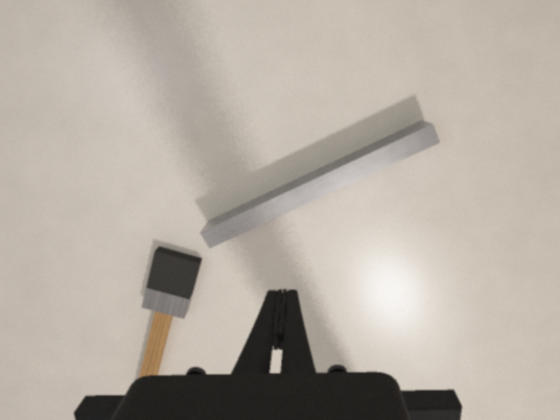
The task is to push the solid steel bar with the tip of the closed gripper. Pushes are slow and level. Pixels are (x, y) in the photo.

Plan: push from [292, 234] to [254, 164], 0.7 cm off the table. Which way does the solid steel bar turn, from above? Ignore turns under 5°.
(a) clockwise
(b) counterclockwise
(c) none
a
